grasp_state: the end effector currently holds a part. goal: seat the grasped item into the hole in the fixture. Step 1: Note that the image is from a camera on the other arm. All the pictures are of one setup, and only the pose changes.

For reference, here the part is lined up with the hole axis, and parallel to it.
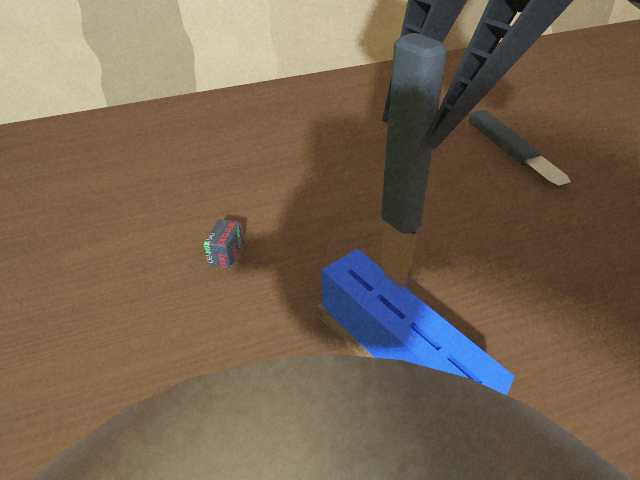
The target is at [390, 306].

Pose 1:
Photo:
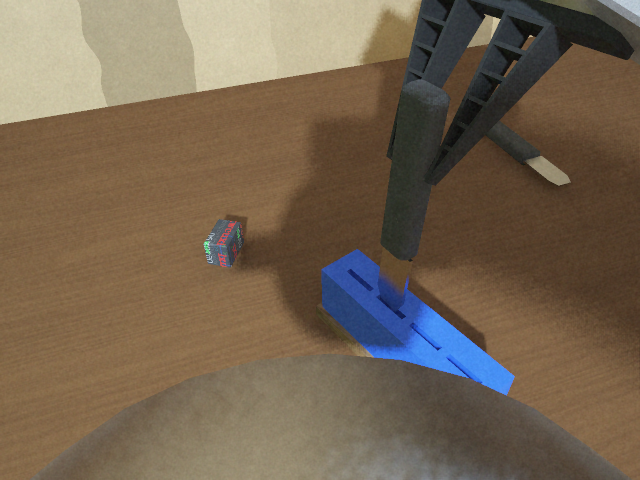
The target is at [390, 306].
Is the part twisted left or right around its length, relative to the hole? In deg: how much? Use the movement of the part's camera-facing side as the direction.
left, 2.3°

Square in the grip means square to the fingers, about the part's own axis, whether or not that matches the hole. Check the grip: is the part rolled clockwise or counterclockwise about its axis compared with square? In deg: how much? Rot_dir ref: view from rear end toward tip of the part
counterclockwise, 0.1°

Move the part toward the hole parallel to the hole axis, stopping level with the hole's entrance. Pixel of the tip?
[388, 304]

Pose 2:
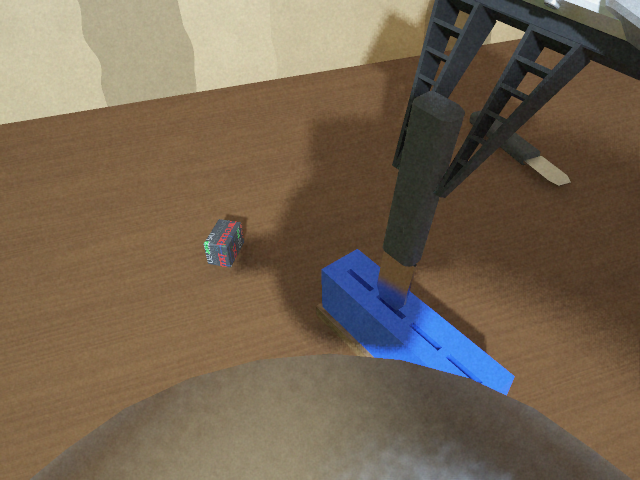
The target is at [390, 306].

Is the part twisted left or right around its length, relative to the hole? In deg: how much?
right, 4.9°

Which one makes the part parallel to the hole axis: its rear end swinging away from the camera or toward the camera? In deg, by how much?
away, 4.3°

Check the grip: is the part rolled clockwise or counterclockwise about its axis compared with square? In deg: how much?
0.0°

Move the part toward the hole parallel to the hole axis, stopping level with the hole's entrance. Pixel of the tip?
[388, 304]

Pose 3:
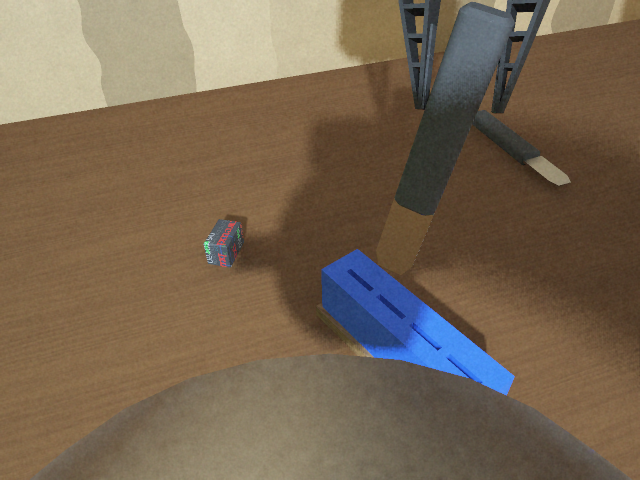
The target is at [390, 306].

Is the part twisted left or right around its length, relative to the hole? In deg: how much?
right, 26.0°

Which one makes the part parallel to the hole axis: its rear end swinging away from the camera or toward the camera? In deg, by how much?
toward, 2.7°

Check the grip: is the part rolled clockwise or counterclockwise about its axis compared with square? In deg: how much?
counterclockwise, 1.9°

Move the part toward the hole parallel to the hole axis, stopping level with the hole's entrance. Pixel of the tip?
[385, 310]

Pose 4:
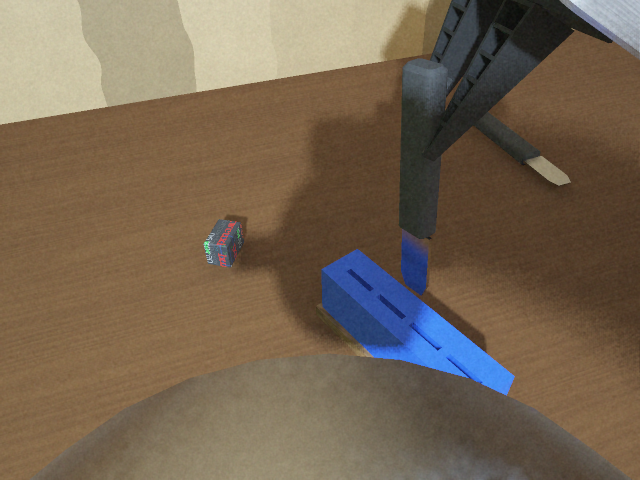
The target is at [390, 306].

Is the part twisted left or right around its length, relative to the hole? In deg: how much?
left, 1.1°

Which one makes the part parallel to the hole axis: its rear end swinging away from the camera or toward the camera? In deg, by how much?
toward, 4.8°

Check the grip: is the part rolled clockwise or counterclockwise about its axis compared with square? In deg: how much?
counterclockwise, 24.3°

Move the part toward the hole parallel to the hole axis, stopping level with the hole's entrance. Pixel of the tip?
[413, 291]

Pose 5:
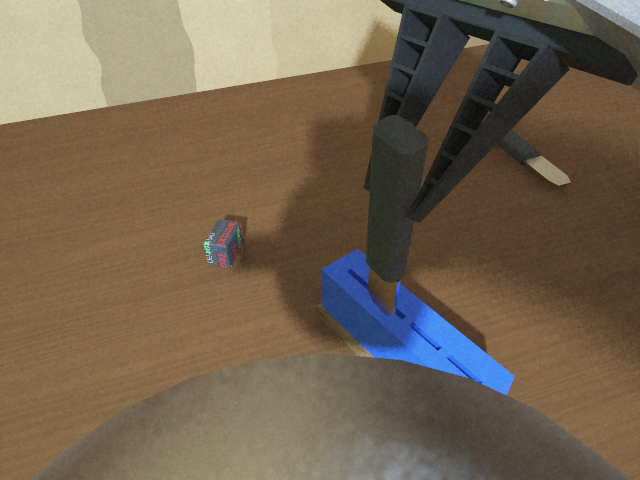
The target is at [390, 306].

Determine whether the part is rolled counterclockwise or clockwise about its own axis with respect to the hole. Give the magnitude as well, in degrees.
clockwise, 1.0°

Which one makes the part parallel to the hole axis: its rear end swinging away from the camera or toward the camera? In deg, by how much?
away, 12.4°

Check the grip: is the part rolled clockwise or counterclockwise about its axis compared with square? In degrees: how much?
clockwise, 1.0°

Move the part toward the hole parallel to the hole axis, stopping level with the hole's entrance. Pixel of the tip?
[379, 314]
